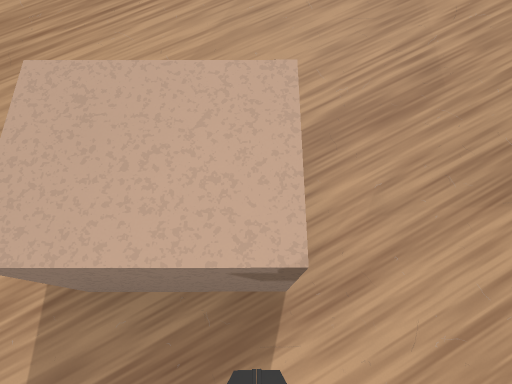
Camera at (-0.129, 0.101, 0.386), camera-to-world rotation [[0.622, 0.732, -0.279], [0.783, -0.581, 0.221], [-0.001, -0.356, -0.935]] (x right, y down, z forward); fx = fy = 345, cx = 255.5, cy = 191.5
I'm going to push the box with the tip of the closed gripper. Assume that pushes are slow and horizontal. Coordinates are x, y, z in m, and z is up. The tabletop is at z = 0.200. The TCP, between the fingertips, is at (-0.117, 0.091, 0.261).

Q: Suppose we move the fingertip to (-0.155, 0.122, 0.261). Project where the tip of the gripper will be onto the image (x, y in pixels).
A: (256, 229)

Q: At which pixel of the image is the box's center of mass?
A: (176, 194)

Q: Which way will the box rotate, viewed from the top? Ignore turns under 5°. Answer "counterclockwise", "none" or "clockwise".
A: counterclockwise

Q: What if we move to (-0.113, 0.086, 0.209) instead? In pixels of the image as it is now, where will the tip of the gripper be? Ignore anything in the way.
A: (251, 377)

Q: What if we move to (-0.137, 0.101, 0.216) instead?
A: (244, 310)
